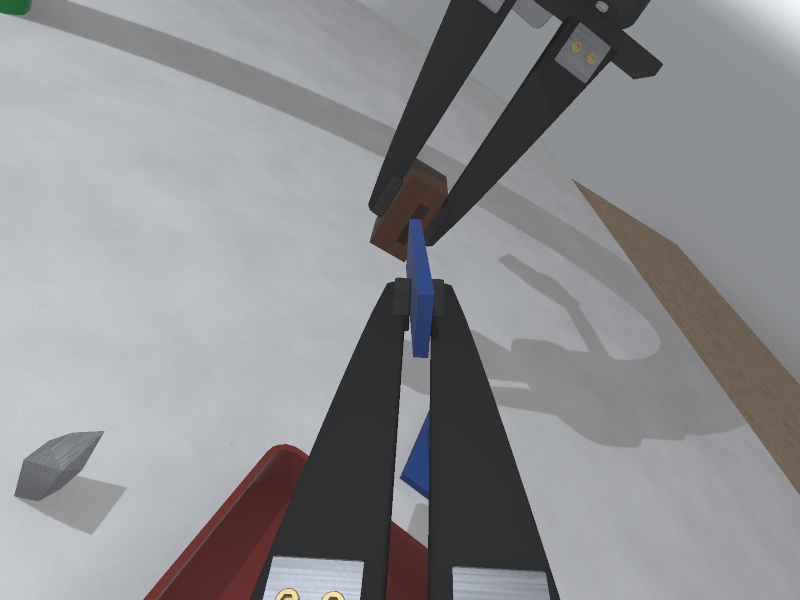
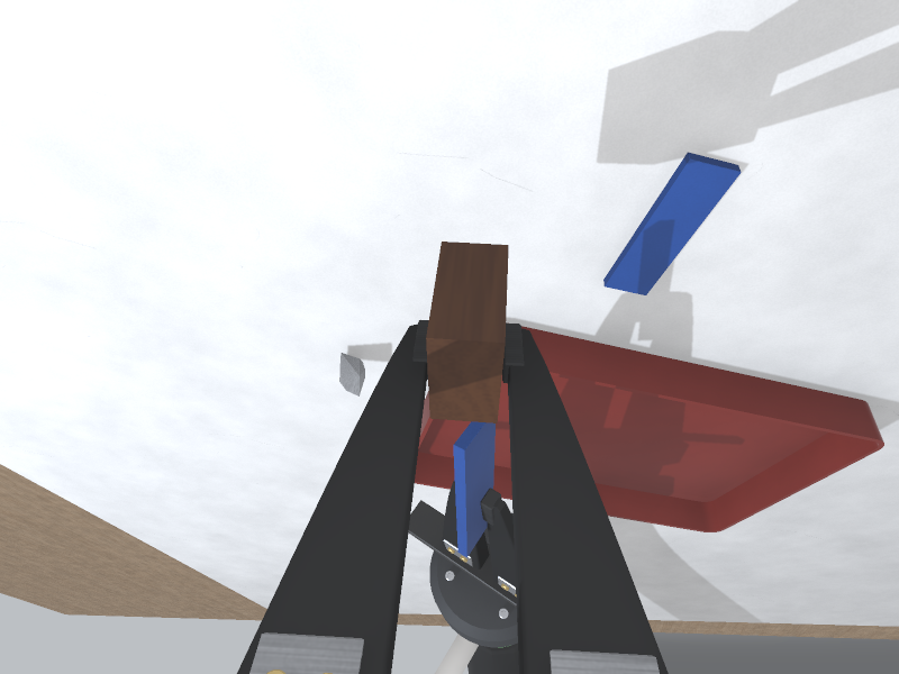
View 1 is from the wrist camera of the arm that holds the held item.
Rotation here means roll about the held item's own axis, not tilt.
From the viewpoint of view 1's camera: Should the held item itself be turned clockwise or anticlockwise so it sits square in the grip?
anticlockwise
